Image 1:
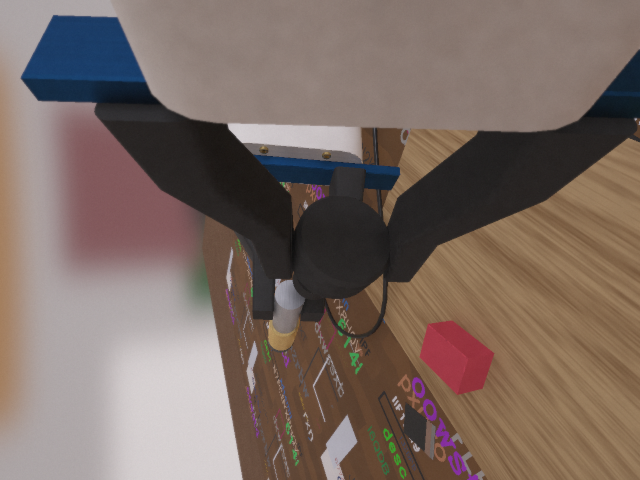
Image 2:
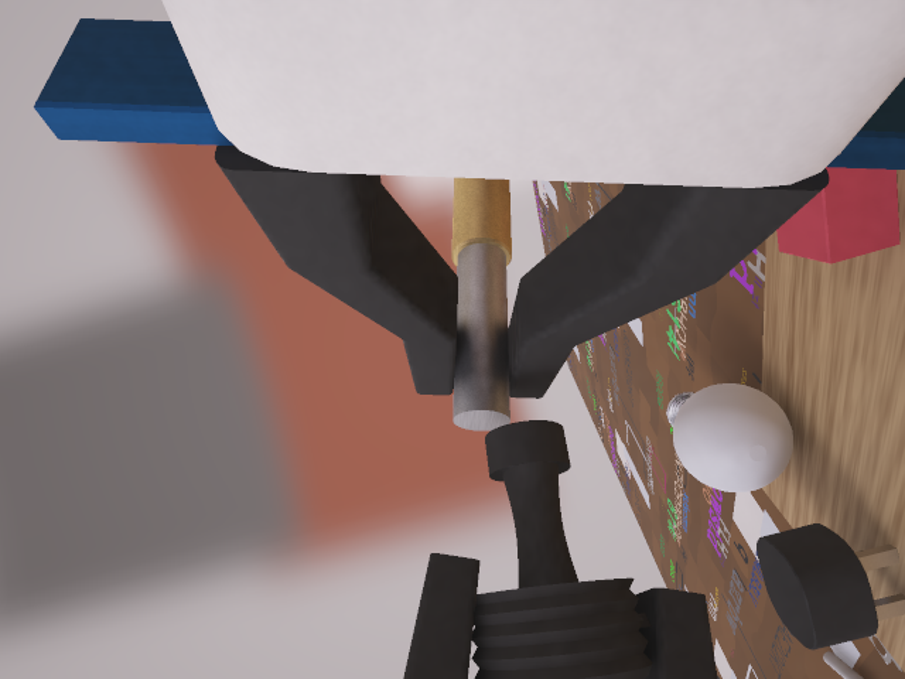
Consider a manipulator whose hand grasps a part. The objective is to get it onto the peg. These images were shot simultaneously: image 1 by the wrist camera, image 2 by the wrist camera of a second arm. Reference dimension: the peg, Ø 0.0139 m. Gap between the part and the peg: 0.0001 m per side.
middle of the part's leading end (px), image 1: (312, 280)
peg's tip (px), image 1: (290, 294)
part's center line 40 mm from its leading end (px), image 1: (338, 247)
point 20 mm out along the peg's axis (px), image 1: (293, 279)
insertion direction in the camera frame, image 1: [-0.13, 0.42, 0.90]
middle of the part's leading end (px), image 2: (523, 432)
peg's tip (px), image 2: (481, 421)
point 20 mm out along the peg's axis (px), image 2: (481, 504)
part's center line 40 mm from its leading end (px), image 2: (554, 627)
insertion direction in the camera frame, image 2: [0.03, -0.88, 0.48]
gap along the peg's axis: 4.7 mm
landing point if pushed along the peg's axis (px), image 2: (523, 413)
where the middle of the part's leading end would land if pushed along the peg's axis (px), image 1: (311, 283)
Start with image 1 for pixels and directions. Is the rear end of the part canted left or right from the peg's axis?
right
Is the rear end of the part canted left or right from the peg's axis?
right
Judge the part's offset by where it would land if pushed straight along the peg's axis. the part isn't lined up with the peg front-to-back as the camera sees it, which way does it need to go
forward, toward the camera
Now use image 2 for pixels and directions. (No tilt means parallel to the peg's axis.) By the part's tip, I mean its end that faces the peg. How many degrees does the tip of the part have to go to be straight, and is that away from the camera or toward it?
3°, away from the camera
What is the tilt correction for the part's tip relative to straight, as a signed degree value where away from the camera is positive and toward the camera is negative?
+3°
